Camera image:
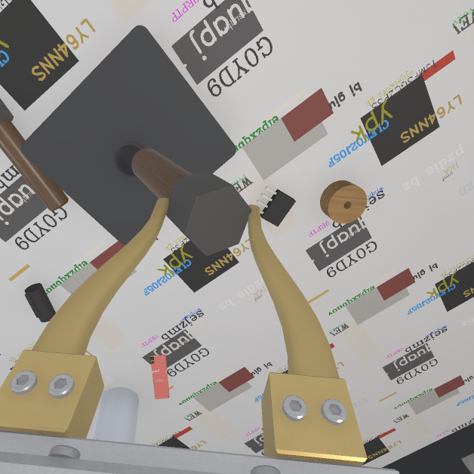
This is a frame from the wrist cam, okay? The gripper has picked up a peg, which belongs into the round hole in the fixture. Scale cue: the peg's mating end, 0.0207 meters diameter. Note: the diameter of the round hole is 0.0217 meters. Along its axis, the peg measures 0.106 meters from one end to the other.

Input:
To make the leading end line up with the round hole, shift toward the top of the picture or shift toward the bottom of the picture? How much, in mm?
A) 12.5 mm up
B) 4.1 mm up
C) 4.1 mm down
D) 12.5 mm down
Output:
C

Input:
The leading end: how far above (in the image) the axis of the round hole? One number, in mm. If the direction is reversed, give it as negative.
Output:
4.1

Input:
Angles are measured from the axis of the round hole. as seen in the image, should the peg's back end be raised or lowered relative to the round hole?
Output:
it should be raised.

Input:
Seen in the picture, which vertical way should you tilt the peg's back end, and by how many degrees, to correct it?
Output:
Up, 2.0°

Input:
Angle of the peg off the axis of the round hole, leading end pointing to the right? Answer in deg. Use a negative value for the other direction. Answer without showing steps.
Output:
-19.4

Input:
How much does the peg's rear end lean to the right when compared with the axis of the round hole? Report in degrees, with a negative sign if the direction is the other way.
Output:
19.4
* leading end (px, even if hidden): (146, 163)
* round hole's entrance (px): (130, 160)
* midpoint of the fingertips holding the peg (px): (208, 204)
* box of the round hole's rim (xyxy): [116, 145, 145, 175]
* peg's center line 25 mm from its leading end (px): (158, 173)
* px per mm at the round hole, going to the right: 1.4

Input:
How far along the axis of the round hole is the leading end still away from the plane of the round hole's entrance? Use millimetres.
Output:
Hard to tell when looking along the axis: roughly 26 to 53 mm. A look from the side would help.
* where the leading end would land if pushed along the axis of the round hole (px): (149, 154)
